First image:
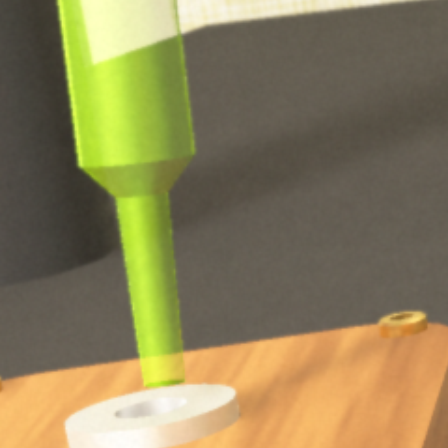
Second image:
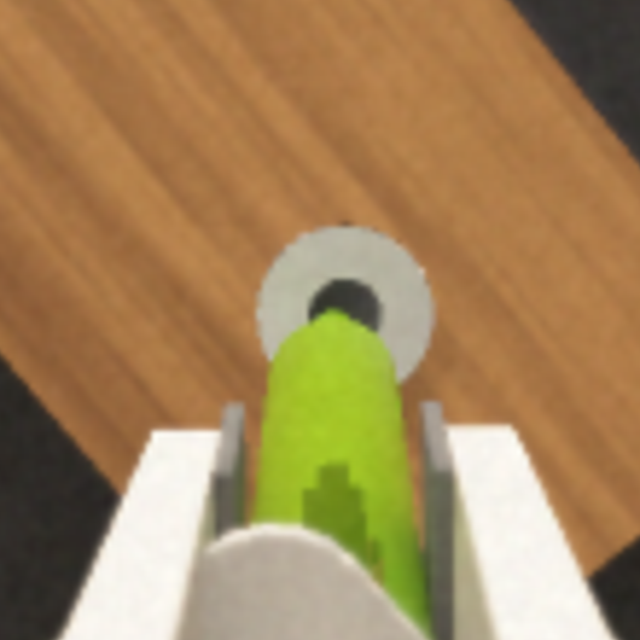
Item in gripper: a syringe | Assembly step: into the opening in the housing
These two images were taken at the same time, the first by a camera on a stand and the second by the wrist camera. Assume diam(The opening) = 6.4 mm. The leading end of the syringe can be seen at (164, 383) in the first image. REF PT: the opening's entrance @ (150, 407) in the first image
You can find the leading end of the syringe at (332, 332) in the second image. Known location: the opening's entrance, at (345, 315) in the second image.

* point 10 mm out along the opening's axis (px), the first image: (128, 296)
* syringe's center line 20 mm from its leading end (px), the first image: (136, 153)
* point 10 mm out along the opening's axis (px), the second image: (345, 326)
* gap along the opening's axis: 2 mm
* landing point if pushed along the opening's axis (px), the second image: (332, 330)
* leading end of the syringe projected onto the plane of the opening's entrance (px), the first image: (169, 404)

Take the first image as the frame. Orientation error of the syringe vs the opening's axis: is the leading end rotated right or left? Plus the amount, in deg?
4.3° left

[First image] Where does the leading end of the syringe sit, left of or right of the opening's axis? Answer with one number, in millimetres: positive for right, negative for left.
2

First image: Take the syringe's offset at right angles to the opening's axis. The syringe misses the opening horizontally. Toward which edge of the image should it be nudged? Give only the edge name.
left

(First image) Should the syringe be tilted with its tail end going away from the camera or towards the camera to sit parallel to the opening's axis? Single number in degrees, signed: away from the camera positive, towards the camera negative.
-3.8

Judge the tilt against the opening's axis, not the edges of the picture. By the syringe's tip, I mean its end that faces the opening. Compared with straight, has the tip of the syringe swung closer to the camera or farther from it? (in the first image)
closer

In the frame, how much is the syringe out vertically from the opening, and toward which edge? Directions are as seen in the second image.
1 mm, toward the bottom edge

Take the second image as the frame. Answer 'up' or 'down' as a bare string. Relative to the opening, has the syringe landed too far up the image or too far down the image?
down
